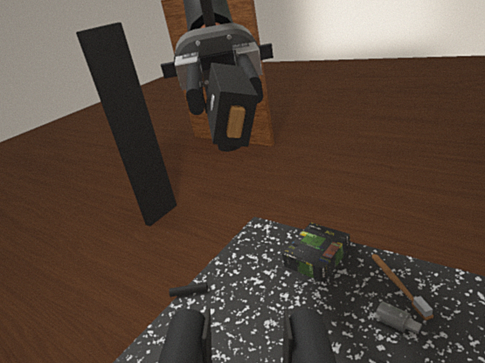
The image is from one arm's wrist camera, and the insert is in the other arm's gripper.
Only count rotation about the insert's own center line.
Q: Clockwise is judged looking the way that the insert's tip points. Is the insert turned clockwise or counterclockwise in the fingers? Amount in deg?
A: Counterclockwise, 18.9 degrees

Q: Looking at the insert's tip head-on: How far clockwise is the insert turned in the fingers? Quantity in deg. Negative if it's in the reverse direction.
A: 18.9

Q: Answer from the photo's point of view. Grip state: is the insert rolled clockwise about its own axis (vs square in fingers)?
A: Yes

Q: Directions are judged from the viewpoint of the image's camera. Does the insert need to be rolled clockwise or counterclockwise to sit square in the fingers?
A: Counterclockwise
